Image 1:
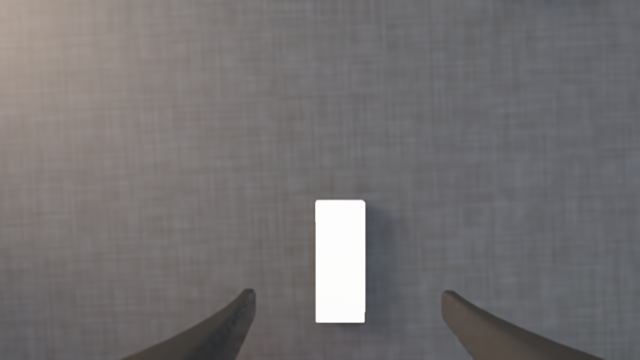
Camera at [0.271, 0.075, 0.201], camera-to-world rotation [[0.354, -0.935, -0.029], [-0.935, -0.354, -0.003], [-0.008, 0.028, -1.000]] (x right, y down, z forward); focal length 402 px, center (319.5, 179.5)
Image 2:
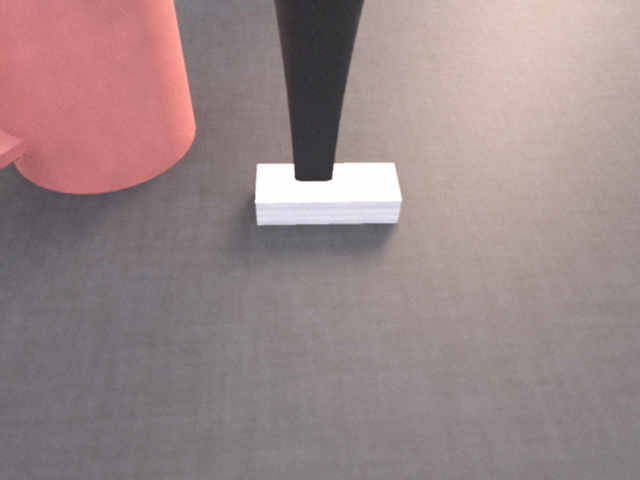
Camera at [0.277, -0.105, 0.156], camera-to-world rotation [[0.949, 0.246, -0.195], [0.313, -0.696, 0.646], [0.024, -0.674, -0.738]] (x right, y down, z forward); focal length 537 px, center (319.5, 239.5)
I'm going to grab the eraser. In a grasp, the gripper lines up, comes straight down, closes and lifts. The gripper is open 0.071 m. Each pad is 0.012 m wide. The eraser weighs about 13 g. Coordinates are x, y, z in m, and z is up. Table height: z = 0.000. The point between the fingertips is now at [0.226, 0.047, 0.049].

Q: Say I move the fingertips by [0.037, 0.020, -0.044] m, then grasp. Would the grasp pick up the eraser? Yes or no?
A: No

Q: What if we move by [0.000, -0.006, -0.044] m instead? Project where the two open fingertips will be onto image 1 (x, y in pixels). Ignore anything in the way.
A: [281, 276] and [425, 278]

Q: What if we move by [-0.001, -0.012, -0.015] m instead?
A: [288, 304] and [457, 305]

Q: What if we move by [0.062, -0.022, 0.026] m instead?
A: [377, 171] and [604, 172]

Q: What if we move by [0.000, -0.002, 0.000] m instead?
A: [259, 304] and [445, 305]

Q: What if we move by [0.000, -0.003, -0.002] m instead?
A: [264, 304] and [448, 306]

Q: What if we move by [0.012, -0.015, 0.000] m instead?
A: [302, 286] and [488, 287]
